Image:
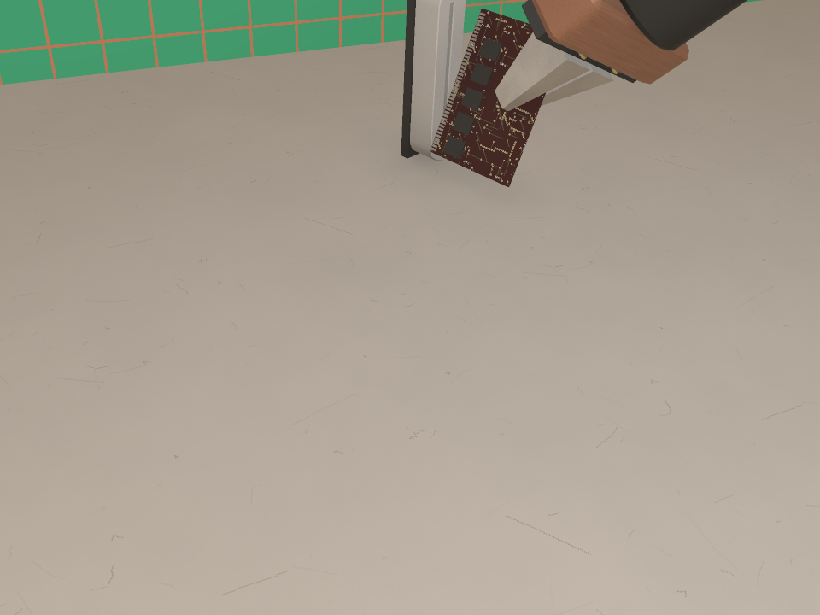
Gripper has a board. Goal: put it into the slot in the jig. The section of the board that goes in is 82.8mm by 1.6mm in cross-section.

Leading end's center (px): (455,81)
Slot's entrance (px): (447,78)
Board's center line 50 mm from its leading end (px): (526,109)
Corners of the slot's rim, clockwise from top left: (450,5), (454,4), (444,145), (441,146)
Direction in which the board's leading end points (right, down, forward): [-0.73, -0.43, 0.53]
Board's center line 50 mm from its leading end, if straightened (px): (525,109)
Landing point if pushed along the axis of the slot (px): (451,80)
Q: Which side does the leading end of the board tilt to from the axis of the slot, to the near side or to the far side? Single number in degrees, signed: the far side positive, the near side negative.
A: -1.0
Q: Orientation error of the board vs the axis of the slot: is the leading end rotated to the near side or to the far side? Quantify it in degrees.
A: Near side, 1.0 deg
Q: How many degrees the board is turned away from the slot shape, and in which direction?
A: 25.8° clockwise
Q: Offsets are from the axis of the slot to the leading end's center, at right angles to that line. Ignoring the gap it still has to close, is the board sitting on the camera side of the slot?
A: No
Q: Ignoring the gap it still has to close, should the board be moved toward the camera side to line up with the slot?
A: Yes
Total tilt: 1.0 deg
